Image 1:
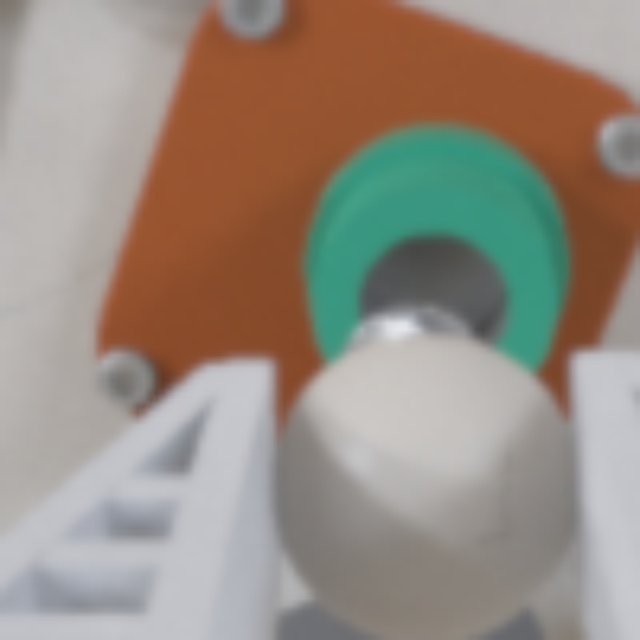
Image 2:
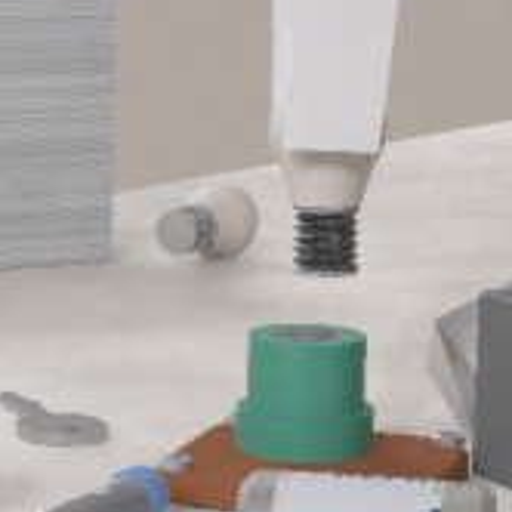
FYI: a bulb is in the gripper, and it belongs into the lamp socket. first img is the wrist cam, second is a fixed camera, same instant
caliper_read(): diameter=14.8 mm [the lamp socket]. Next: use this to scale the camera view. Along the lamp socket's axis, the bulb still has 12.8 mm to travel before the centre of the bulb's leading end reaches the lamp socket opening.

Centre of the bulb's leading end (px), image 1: [413, 376]
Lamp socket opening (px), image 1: [433, 306]
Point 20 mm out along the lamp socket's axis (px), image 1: [428, 367]
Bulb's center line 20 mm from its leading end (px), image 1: [421, 449]
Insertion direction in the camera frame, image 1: [0.02, -0.24, 0.97]
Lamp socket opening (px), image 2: [307, 334]
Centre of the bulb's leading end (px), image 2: [325, 273]
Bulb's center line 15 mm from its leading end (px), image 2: [326, 199]
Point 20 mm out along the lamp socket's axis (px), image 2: [310, 237]
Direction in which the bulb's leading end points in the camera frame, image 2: [0.00, 0.99, 0.11]
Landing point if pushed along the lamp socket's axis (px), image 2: [323, 335]
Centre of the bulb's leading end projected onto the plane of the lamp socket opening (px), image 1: [417, 336]

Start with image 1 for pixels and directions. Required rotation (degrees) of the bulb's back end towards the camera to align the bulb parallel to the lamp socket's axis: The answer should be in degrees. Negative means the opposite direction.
-1

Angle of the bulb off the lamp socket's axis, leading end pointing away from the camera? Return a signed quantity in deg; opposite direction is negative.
1

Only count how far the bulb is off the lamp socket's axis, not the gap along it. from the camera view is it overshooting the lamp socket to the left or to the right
to the left

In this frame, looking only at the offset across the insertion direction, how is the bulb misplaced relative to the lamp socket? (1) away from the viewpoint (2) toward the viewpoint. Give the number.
1

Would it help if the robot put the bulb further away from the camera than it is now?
No
